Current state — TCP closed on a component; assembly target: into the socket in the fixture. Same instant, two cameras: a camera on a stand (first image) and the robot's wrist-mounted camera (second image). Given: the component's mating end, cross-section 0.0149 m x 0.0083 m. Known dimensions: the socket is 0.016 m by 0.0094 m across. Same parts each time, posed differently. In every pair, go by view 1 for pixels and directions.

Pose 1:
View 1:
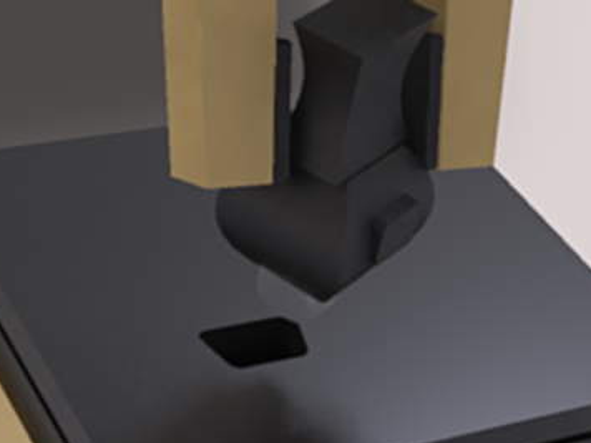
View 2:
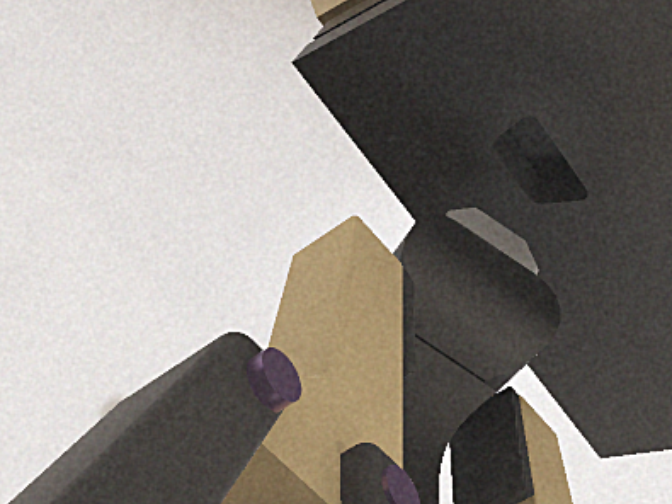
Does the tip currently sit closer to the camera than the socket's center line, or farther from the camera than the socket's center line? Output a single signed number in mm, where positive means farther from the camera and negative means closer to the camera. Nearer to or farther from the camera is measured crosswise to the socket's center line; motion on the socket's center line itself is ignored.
-3.5
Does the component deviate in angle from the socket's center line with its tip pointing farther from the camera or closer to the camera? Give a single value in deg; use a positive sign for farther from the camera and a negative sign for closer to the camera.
1
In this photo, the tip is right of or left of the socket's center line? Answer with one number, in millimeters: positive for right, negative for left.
5.2
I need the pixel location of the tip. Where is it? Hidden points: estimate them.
(304, 305)
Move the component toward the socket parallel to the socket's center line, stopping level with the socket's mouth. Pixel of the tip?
(290, 364)
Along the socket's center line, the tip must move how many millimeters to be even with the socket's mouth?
10.8 mm

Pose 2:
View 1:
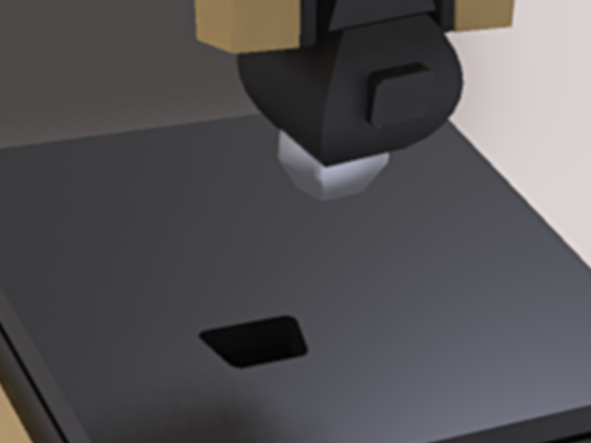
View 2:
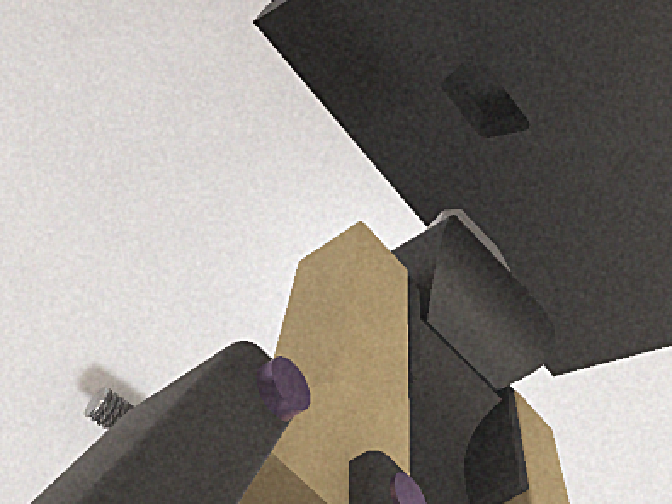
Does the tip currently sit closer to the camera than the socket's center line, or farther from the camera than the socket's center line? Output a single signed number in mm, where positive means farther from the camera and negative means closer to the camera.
3.6
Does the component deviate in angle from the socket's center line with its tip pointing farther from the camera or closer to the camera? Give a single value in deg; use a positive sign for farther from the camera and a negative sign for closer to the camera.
-3
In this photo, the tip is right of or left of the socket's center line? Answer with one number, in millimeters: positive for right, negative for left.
5.7
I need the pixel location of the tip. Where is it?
(333, 187)
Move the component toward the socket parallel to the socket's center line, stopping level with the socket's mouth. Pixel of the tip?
(300, 335)
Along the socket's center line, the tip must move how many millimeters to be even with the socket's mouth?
26.1 mm

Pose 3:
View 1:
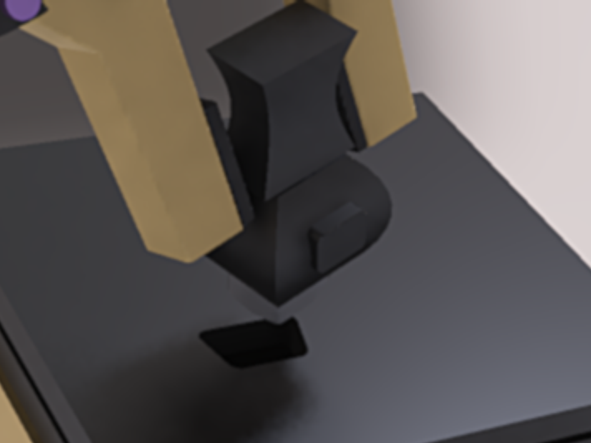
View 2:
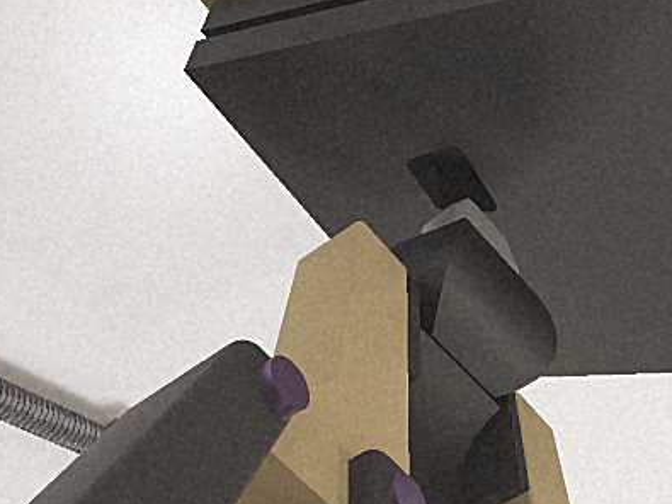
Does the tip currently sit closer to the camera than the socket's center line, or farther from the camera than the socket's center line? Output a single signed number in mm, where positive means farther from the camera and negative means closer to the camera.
4.6
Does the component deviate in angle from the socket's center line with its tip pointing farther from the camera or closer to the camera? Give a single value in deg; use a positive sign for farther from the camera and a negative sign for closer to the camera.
6
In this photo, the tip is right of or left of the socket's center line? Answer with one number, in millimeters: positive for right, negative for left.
2.5
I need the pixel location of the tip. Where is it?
(284, 304)
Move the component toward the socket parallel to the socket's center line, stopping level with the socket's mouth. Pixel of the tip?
(279, 326)
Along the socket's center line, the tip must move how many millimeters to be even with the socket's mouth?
4.2 mm

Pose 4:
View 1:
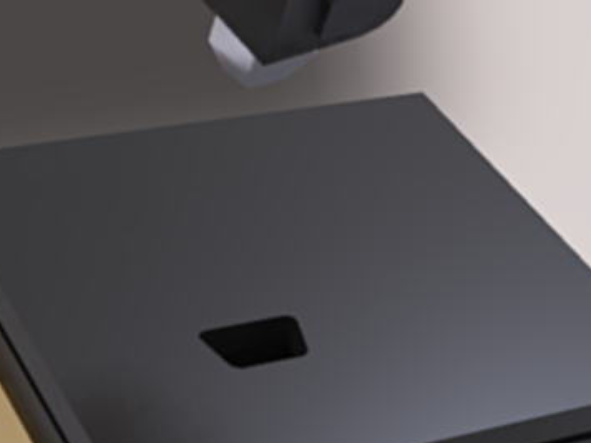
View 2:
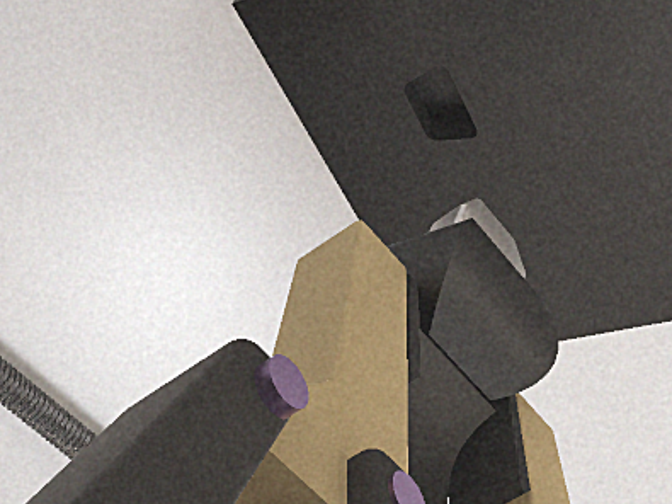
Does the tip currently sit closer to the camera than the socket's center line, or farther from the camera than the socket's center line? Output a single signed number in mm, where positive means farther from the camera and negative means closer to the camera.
11.2
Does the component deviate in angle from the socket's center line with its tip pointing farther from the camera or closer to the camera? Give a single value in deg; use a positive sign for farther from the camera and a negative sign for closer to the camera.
8
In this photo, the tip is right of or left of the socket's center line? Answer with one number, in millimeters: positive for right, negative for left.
-7.1
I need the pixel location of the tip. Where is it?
(258, 70)
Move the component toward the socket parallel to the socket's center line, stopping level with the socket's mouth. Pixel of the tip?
(219, 287)
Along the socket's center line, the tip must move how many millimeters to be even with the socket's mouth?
37.0 mm
